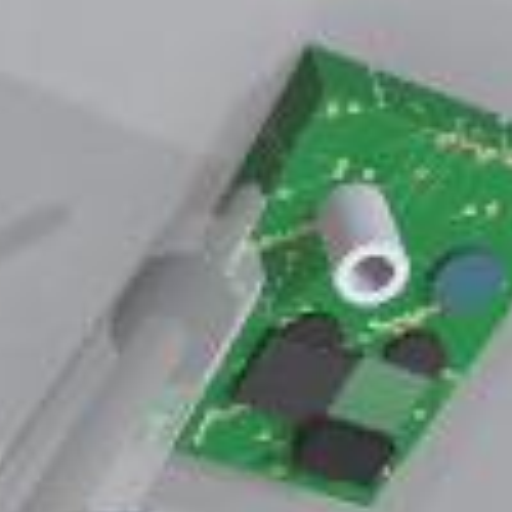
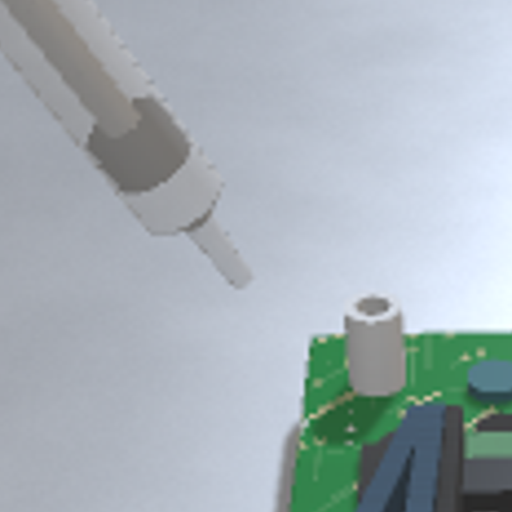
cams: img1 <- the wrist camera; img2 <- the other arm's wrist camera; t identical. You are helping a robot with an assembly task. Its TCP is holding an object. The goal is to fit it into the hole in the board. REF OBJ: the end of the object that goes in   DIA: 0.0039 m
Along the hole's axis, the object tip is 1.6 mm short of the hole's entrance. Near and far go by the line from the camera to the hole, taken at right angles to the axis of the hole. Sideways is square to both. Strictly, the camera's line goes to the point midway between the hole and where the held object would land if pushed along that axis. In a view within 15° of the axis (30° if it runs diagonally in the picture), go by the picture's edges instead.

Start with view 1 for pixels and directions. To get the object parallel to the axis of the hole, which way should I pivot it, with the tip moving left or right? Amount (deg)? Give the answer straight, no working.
left, 23.4°
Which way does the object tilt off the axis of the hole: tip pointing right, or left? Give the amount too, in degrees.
right, 23.4°
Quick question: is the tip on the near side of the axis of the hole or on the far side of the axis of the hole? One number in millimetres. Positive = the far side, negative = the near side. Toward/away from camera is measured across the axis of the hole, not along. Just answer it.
-14
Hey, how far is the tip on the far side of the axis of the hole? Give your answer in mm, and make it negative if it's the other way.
-14
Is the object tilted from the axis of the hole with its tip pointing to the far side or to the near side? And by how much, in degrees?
far side, 10.5°
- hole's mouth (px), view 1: (372, 274)
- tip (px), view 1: (250, 198)
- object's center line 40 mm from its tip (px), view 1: (102, 431)
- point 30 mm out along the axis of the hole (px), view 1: (436, 463)
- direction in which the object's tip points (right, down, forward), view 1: [0.40, -0.61, 0.68]
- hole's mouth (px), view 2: (372, 306)
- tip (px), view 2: (243, 280)
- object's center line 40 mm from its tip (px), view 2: (40, 17)
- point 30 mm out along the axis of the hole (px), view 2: (355, 79)
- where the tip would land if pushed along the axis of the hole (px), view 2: (244, 291)
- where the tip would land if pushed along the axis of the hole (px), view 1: (247, 189)
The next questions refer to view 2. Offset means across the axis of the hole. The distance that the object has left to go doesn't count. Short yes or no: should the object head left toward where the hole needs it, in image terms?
No
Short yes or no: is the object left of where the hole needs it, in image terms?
Yes
